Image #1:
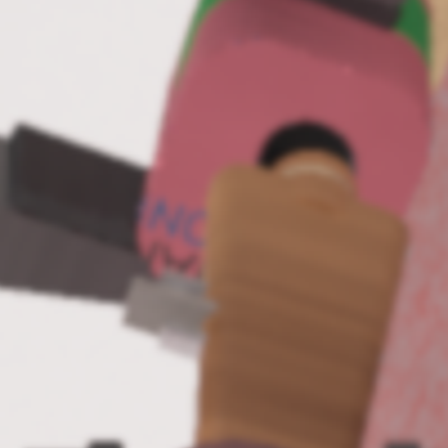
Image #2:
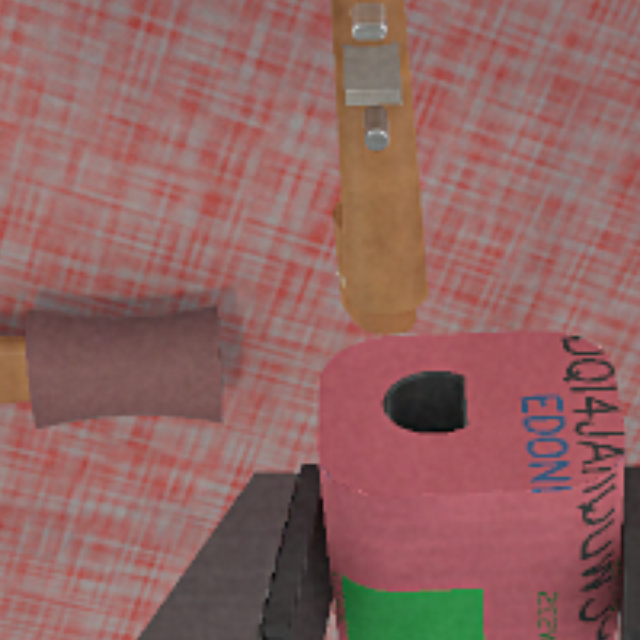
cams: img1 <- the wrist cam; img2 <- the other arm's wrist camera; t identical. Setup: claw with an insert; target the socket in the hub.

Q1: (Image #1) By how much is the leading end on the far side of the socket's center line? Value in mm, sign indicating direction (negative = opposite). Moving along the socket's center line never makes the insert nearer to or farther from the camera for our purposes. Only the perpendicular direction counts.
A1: -2.8

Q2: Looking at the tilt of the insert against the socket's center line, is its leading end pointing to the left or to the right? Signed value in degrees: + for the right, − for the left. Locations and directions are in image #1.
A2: 1

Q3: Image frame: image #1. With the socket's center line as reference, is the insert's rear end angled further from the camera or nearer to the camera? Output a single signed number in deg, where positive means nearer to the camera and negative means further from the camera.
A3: 0
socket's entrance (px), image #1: (306, 165)
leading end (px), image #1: (313, 185)
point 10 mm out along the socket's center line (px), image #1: (300, 230)
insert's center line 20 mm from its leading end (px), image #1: (293, 327)
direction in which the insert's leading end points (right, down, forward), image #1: [0.06, -0.61, 0.79]
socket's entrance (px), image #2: (434, 401)
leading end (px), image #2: (389, 312)
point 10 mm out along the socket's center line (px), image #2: (428, 289)
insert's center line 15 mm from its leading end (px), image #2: (376, 124)
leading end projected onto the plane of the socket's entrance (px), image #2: (395, 403)
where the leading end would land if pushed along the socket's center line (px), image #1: (318, 133)
